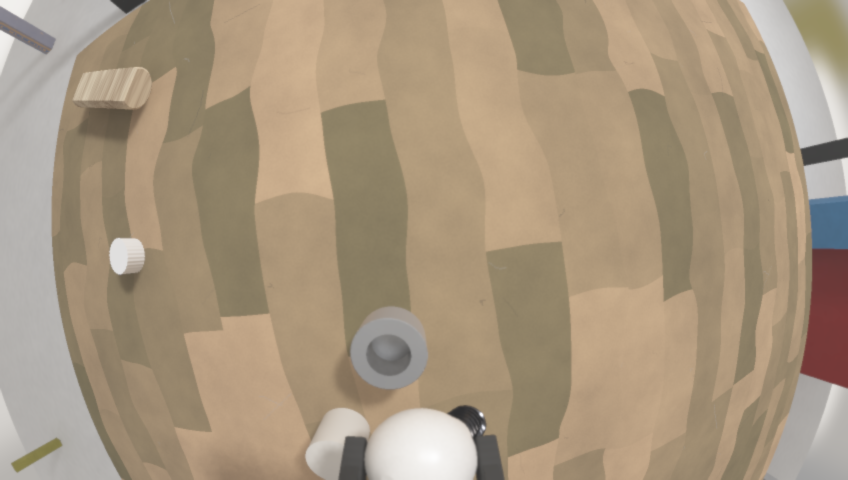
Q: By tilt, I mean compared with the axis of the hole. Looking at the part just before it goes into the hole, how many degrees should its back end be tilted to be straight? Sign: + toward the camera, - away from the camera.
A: -16°
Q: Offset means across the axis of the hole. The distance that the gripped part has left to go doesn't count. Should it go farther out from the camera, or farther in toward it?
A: Farther in toward the camera, 31.2 mm.
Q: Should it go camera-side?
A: Yes.
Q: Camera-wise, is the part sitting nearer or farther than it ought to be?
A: farther
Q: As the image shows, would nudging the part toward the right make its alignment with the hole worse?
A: Yes
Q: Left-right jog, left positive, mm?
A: 28.5 mm
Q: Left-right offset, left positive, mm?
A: -28.5 mm
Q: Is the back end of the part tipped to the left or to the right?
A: left
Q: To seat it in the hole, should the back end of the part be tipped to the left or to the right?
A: right
